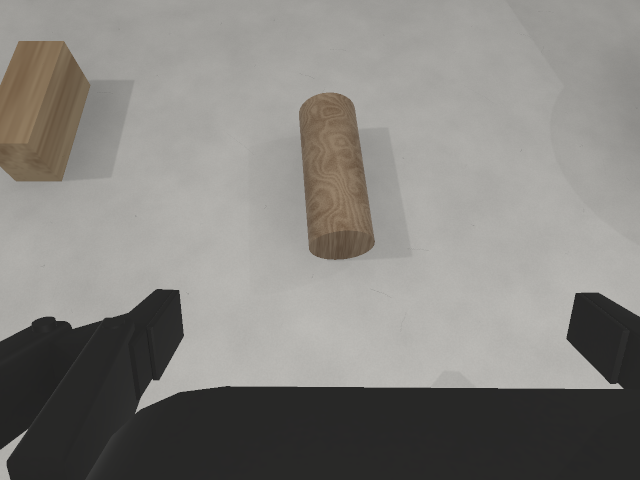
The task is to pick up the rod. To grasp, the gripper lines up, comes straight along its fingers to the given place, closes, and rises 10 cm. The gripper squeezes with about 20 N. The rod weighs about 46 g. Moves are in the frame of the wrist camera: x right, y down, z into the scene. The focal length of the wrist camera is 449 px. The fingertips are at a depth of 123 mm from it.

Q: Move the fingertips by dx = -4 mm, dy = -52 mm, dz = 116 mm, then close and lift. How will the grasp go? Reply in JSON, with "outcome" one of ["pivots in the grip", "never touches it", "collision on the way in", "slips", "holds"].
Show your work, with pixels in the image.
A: Open fingertips: (242, 180) and (441, 181)
Their height above the table: 22 mm
Way in: clear.
The fingers overlap it by 24 mm from their tips.
Width at the pads: 33 mm
Once gripped, the pads press on it about 10° from head-on.
Weight: about 46 g
Center of mass: (333, 174)
The pads can hold that.
Answer: {"outcome": "holds"}
